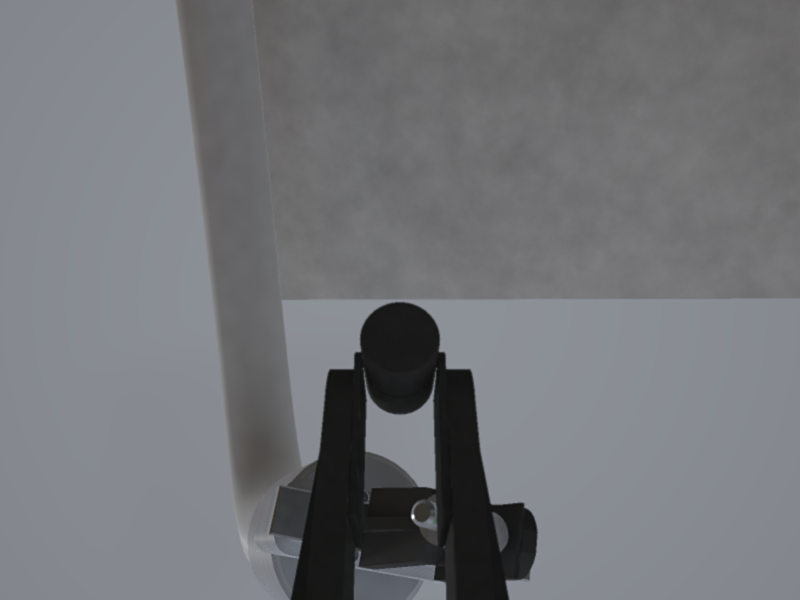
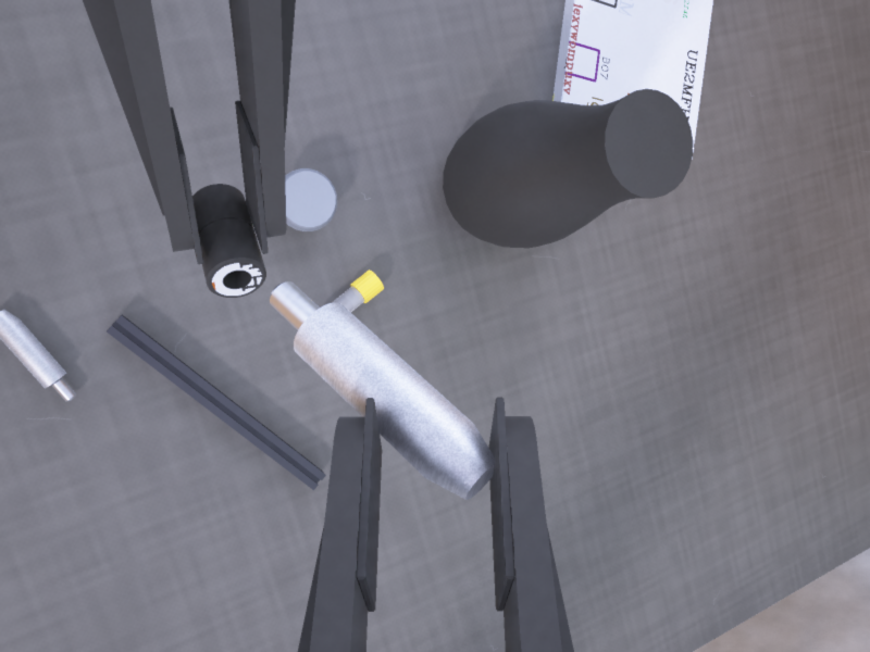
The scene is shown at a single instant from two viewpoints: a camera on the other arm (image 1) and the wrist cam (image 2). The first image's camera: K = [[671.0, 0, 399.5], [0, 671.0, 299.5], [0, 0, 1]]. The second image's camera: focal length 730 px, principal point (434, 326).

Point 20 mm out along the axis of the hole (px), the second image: (256, 353)
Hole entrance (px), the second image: (237, 279)
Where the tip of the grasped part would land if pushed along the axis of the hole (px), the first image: (425, 497)

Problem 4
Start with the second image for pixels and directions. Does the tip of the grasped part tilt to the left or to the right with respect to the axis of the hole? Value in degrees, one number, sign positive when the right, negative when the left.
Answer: -25

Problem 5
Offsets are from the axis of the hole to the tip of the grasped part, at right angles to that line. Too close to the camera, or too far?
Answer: Too close.

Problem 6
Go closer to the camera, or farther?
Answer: Farther.
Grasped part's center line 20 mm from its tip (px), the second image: (354, 361)
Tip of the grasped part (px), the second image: (279, 291)
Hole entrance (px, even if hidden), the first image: (399, 382)

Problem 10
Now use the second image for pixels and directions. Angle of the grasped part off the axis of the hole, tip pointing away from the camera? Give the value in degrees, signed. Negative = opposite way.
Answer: -2

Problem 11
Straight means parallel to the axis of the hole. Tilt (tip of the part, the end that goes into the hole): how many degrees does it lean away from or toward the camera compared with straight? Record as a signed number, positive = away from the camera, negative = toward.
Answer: -2°

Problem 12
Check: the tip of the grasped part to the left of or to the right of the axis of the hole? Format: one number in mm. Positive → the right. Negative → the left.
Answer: 7
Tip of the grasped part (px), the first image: (421, 512)
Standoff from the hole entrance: 23 mm
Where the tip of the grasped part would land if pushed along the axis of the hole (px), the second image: (253, 203)
